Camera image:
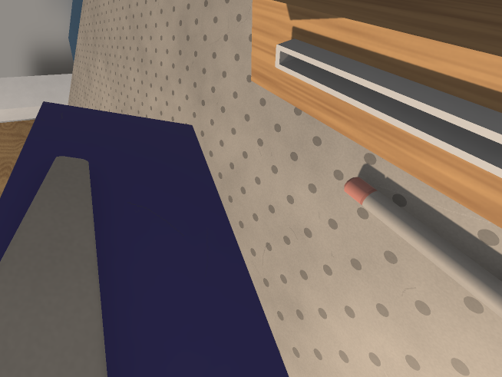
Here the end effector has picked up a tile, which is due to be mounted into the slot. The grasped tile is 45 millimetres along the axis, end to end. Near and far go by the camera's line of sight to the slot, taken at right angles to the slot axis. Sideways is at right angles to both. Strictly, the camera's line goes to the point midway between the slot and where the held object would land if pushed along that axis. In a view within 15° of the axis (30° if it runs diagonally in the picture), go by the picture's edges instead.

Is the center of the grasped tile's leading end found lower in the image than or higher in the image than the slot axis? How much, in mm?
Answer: 6.6 mm lower

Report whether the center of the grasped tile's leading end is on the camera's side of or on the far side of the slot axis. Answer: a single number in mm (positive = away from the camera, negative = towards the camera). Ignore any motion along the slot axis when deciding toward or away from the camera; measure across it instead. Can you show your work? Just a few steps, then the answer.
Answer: Leading end at (220, 210), slot at (384, 104)
Gap along the axis ≈ 42.2 mm
Pushed straight in, it lands at (371, 143)
Its miss has a component of 35.2 px away from the camera
Scale that way ≈ 3.59 px/mm
Offset = 35.2 / 3.59 = 9.8 mm
So: 9.8

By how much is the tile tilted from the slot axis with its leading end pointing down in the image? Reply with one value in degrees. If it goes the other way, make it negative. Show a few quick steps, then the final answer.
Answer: Leading end at (220, 210)
30 mm back along its center line: (83, 192)
If it were straight, that would be at (89, 268)
The difference has a component of 72.0 px up in the image
At about 5.16 px/mm, that's 72.0 / 5.16 = 14.0 mm
Its back end leans asin(14.0 / 30) = 28° that way, so its leading end points down in the image
So: 28
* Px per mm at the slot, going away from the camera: 3.9
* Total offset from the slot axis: 11.8 mm
